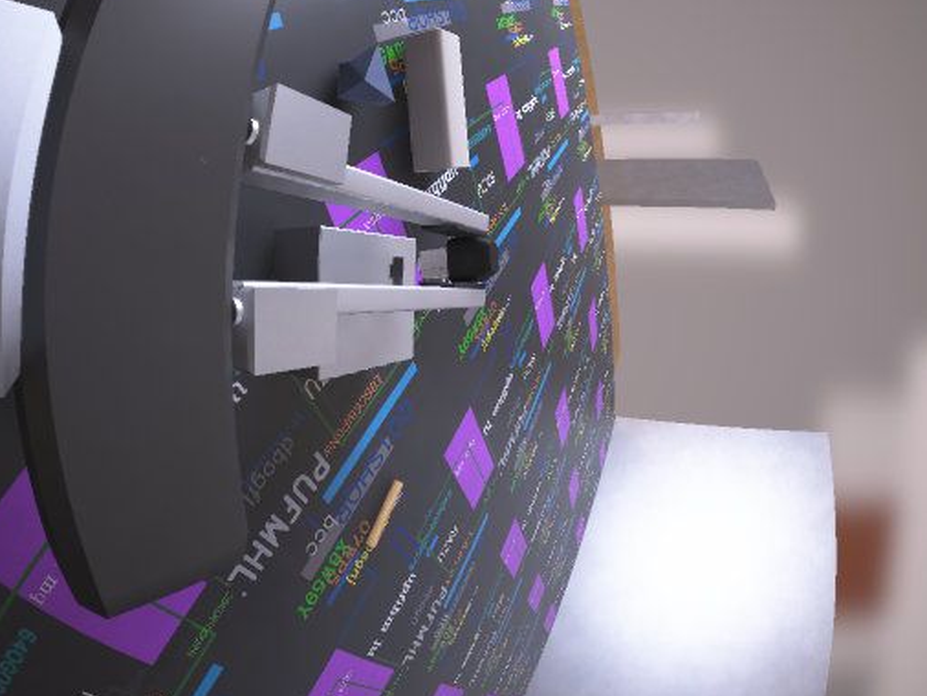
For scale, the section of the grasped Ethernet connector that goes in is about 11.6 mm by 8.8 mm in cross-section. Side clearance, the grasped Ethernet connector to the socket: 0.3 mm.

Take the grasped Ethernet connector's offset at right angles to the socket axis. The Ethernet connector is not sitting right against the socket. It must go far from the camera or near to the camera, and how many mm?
Near to the camera, by 4.5 mm.
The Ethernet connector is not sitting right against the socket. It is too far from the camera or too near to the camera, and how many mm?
Too far from the camera, by 4.5 mm.
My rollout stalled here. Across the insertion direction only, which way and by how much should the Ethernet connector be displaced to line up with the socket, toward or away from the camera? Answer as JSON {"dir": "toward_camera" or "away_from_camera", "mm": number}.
{"dir": "toward_camera", "mm": 4.5}
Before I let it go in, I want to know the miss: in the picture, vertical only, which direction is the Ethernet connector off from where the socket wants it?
Up
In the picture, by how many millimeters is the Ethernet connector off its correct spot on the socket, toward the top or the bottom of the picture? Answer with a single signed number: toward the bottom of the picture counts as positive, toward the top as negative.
-3.0 mm
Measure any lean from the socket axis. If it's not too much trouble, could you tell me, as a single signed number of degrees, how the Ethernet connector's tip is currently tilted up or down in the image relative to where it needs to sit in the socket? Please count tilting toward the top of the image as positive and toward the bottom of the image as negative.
-7°
